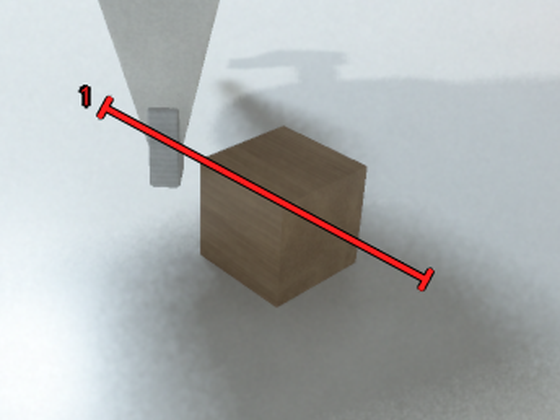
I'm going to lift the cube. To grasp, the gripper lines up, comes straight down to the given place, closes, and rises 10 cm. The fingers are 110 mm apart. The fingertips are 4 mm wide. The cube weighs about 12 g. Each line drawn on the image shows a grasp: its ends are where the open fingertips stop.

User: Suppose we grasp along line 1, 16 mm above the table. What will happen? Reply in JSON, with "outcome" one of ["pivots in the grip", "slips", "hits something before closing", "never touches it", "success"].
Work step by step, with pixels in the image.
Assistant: Open fingertips: (104, 107) and (425, 279)
Way in: clear.
The fingers overlap it by 11 mm from their tips.
Width at the pads: 26 mm
Once gripped, the pads press on it head-on.
Weight: about 12 g
Center of mass: (280, 212), 0 mm horizontally from the middle of where it's gripped
The pads can hold that.
Answer: {"outcome": "success"}
